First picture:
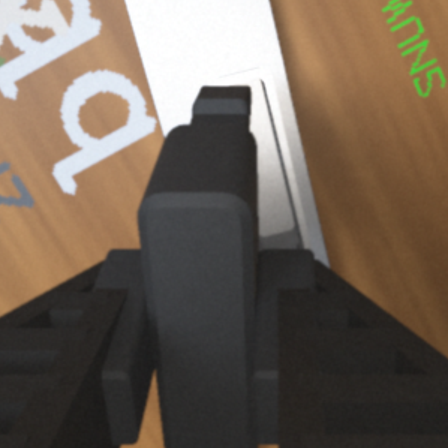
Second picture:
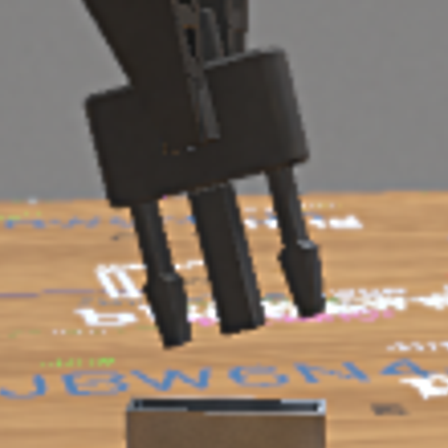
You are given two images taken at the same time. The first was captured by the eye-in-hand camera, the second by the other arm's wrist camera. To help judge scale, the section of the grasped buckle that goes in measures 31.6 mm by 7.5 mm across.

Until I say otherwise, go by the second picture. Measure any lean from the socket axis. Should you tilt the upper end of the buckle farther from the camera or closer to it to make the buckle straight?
closer
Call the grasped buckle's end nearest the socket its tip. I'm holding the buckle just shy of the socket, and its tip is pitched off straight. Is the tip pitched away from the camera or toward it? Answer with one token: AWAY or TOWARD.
TOWARD
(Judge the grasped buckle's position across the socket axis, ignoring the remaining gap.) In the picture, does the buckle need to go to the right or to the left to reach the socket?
It needs to go to the left.
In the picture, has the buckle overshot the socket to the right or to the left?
It has overshot to the right.
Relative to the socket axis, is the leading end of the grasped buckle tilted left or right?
Right
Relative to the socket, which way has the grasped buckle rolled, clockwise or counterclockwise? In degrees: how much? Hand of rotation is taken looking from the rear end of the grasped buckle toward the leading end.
13.1° clockwise
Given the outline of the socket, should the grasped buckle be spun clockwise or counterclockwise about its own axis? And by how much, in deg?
13.1° counterclockwise
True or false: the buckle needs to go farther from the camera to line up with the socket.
False
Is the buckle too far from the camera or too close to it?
Too far from the camera, by 4.9 mm.
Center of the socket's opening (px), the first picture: (263, 176)
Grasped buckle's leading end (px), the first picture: (229, 177)
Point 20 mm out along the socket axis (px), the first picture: (268, 196)
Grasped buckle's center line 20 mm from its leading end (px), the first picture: (220, 239)
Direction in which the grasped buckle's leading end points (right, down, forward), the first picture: [0.00, -0.54, 0.84]
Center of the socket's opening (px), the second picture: (226, 405)
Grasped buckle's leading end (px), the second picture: (245, 330)
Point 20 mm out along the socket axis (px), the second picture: (225, 291)
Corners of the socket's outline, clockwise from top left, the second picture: (137, 398), (319, 400), (318, 412), (131, 409)
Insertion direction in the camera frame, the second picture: [0.00, 0.95, 0.30]
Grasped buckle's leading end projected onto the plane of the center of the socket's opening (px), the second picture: (245, 398)
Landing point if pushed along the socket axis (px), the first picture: (230, 166)
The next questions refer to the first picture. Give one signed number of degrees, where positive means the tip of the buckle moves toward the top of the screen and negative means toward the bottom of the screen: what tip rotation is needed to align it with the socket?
-15.3
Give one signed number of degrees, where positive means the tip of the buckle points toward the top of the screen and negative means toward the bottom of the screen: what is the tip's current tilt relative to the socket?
15.3
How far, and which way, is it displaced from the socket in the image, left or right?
5.7 mm left
